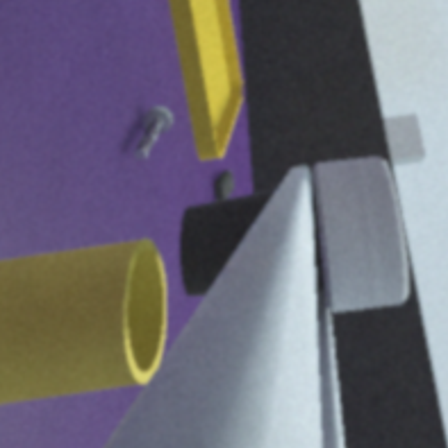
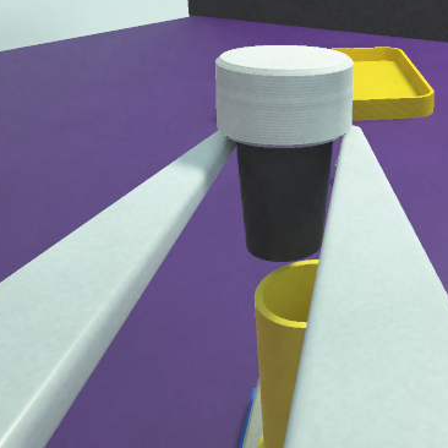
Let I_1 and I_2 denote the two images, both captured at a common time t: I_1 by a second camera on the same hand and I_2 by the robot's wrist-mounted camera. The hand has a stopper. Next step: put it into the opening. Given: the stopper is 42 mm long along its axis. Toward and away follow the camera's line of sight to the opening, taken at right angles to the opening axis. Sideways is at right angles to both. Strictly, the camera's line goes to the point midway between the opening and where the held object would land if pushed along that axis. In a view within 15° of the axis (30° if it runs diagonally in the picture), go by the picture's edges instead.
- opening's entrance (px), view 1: x=147, y=307
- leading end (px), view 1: x=188, y=250
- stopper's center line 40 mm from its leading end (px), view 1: x=384, y=227
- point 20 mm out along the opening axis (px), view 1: x=251, y=292
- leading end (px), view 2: x=284, y=242
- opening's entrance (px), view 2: x=311, y=290
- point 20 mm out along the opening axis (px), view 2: x=308, y=205
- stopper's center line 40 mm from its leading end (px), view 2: x=285, y=65
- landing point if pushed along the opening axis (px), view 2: x=286, y=271
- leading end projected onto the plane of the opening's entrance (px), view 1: x=153, y=255
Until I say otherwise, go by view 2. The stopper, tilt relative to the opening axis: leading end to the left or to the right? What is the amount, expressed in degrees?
left, 3 deg
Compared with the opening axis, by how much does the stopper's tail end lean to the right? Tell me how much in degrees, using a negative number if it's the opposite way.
3
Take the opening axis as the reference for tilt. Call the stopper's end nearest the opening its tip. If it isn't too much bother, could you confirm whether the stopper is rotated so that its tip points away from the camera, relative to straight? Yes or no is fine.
No
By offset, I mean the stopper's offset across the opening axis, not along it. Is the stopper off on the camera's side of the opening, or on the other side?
the other side
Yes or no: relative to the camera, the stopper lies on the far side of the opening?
Yes
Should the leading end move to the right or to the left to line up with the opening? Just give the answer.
right
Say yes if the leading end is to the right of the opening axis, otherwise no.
no
